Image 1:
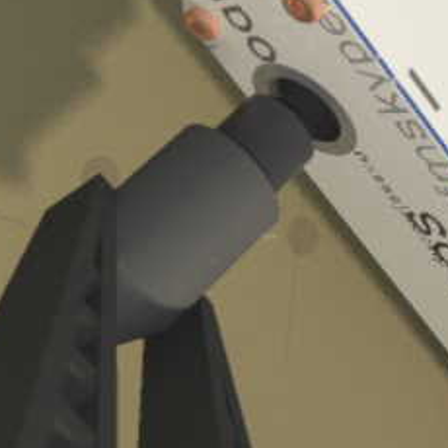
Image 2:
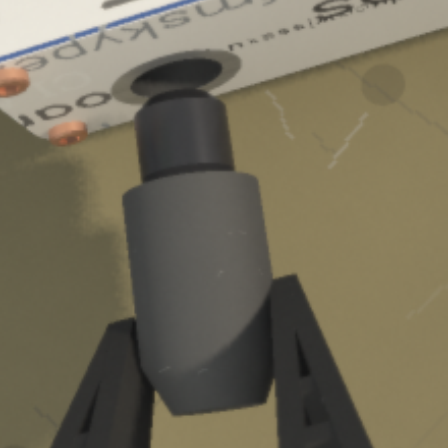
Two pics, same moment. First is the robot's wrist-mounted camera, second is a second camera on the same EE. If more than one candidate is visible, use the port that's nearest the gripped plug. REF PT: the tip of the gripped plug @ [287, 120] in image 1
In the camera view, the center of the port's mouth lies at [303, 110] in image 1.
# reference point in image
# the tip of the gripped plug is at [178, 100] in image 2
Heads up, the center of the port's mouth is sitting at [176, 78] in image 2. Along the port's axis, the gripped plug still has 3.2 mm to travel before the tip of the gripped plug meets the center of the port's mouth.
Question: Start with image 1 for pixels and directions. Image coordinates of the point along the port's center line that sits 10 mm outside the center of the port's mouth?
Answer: [266, 153]
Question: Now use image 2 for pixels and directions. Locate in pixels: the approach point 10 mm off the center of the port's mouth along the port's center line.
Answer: [191, 140]
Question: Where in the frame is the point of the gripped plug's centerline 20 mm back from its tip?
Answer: [195, 230]
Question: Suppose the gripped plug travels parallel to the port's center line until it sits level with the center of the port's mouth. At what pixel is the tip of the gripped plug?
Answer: [173, 80]
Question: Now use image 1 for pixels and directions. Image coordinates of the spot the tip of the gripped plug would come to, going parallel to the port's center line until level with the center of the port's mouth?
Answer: [299, 107]
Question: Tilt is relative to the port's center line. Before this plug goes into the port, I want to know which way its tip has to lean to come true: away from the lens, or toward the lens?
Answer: Toward the lens
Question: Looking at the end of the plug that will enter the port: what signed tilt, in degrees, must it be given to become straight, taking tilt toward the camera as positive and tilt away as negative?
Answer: 2.3°
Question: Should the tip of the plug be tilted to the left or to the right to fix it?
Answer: The tip should be tilted to the left.
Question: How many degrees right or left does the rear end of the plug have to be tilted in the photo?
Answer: 5.5° right.
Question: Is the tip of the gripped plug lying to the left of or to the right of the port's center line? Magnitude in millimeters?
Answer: 0.8 mm left
